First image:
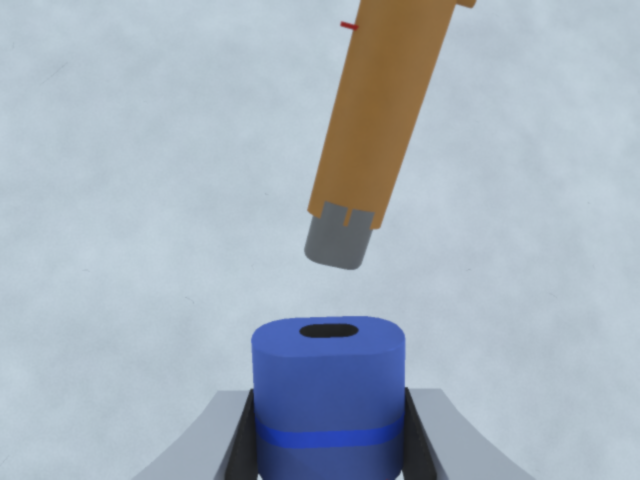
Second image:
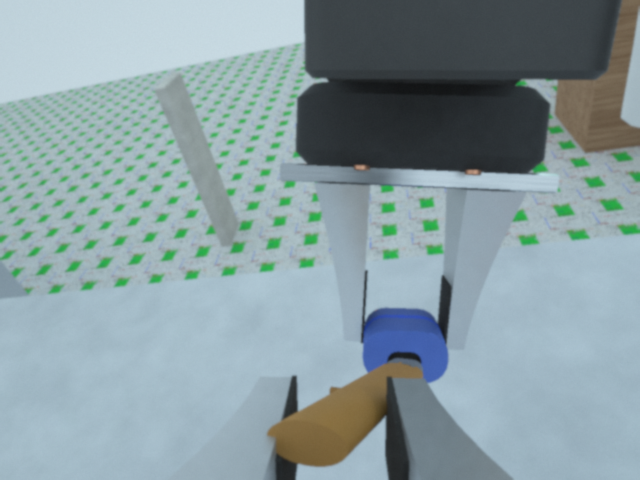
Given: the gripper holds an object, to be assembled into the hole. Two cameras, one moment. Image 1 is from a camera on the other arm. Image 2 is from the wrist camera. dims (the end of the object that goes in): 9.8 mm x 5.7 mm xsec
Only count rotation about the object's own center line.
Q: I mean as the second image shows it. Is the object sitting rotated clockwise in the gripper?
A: Yes

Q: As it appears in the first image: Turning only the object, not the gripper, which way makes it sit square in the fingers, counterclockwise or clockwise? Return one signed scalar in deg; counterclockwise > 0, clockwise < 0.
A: 3

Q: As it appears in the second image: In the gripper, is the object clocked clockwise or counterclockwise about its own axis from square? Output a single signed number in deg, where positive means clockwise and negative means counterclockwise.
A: 3
